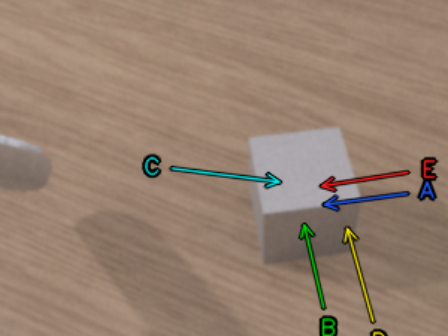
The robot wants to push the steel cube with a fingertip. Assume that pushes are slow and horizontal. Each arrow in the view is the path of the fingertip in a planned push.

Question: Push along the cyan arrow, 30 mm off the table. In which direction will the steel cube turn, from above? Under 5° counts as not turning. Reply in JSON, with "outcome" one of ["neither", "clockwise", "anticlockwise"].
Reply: {"outcome": "neither"}
